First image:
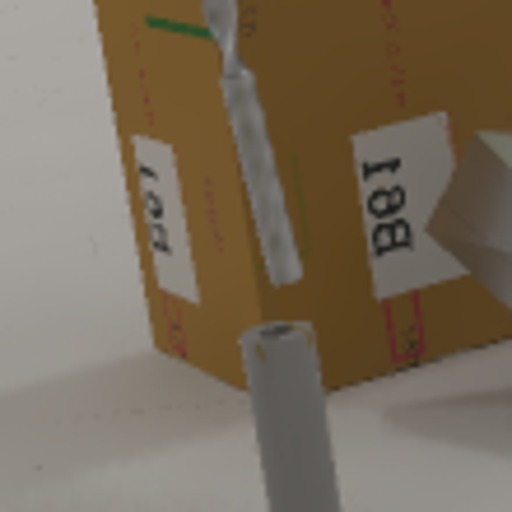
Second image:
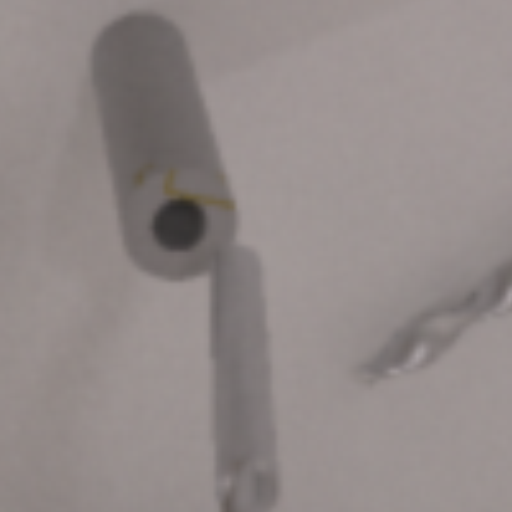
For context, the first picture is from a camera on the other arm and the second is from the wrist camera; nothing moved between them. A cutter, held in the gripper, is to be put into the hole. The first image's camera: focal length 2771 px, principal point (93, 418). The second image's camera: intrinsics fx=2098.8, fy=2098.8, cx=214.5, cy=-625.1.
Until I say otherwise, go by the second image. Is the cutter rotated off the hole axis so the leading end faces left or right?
Right

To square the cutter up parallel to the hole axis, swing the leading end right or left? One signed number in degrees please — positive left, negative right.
7

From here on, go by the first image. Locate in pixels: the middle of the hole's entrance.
(276, 331)

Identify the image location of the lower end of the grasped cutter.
(287, 281)

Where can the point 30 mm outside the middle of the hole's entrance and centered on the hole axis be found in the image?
(235, 77)

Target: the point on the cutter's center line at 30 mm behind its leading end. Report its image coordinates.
(223, 24)

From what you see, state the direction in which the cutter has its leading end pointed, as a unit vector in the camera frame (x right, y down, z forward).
[0.25, 0.95, 0.20]

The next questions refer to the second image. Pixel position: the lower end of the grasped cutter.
(235, 266)

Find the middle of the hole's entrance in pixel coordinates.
(179, 225)

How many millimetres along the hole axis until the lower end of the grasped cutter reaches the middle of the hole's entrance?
6.3 mm

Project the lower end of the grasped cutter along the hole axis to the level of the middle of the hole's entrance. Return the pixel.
(222, 220)

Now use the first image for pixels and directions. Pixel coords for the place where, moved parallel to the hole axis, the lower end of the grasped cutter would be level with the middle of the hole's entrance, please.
(295, 333)

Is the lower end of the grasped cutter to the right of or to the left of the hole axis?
Right

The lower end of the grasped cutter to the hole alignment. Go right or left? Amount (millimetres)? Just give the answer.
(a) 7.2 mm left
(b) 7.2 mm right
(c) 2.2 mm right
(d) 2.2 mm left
d
